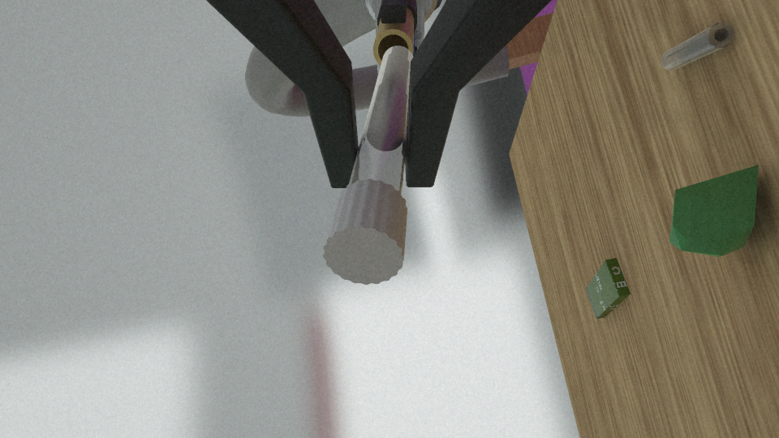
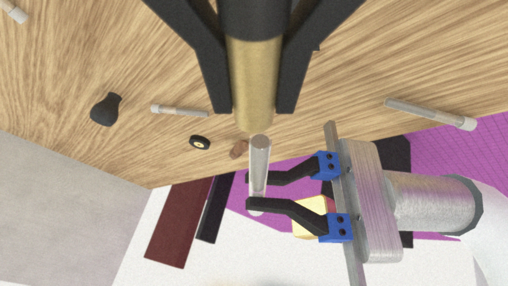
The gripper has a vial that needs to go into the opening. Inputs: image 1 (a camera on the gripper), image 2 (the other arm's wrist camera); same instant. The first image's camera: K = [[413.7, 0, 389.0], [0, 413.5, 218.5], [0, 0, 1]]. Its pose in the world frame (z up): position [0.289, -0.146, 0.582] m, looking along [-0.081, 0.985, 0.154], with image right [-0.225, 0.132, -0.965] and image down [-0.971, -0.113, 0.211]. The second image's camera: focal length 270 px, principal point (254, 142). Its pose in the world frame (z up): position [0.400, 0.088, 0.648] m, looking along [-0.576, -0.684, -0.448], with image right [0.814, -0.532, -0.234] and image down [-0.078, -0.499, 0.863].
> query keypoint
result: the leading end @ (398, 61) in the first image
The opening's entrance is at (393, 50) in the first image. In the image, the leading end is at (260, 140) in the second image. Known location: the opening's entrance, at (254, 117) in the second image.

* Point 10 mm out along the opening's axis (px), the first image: (392, 59)
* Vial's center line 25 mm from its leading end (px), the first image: (393, 90)
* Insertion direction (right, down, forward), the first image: [0.05, -0.63, 0.78]
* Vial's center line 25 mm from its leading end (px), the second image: (258, 165)
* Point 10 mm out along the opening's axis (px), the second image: (254, 130)
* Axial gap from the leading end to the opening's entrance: 22.1 mm
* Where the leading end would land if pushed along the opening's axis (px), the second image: (261, 111)
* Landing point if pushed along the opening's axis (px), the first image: (400, 42)

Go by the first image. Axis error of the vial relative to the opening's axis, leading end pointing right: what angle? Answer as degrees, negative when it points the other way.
2

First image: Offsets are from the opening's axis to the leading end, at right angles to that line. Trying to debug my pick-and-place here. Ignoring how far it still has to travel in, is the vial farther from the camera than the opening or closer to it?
Closer

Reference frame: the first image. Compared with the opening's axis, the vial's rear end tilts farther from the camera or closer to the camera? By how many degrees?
1° farther
